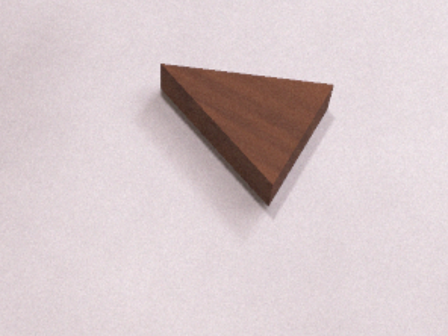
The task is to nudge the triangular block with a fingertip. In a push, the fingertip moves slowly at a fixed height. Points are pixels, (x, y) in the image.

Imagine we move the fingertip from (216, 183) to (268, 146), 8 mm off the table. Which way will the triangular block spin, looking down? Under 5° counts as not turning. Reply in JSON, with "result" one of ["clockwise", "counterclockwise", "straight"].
{"result": "counterclockwise"}
